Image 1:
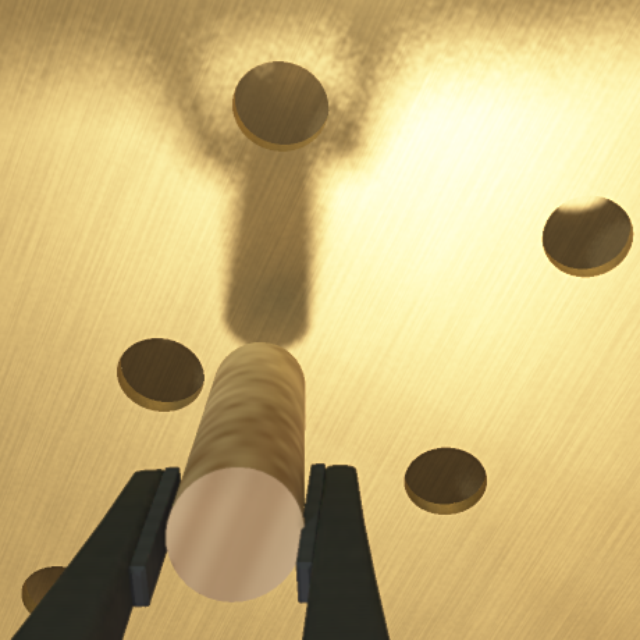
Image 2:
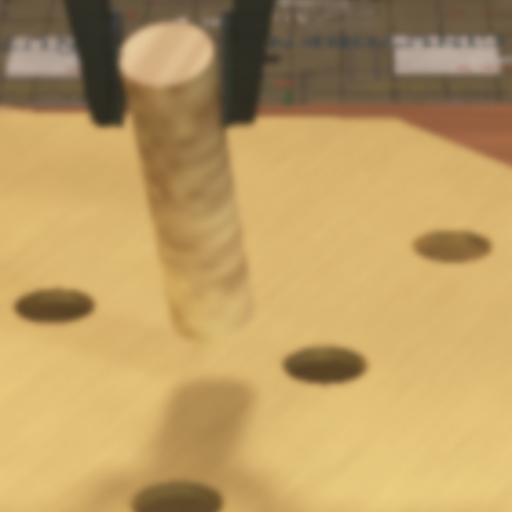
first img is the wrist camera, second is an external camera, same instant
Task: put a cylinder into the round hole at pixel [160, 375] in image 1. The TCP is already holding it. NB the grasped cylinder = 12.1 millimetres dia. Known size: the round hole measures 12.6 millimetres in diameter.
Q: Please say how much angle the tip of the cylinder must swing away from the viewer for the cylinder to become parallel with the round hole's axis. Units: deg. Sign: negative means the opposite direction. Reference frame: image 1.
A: -20
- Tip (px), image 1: (259, 387)
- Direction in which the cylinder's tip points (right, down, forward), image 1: [-0.11, -0.03, 0.99]

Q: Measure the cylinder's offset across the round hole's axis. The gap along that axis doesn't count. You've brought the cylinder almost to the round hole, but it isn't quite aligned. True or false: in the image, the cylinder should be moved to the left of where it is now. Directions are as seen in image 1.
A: True

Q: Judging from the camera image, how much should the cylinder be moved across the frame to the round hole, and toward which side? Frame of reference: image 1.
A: 13 mm toward the left
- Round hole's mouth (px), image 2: (325, 365)
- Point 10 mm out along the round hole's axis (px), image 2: (325, 302)
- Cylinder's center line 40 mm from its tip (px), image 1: (240, 502)
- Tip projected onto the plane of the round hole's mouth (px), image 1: (269, 341)
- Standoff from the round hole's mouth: 11 mm
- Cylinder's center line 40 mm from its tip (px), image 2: (174, 98)
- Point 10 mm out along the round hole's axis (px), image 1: (144, 418)

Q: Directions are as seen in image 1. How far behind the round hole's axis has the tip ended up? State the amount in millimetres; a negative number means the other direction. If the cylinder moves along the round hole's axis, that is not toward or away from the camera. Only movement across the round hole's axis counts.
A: -10
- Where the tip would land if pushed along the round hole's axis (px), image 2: (213, 382)
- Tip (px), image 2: (212, 312)

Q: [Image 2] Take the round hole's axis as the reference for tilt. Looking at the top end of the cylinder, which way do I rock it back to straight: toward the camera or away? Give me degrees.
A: Away from the camera, 19°

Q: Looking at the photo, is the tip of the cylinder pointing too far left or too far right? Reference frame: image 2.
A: It's pointing too far right.

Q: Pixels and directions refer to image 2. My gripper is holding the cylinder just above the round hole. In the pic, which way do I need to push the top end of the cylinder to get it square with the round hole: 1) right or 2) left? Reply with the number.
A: 1
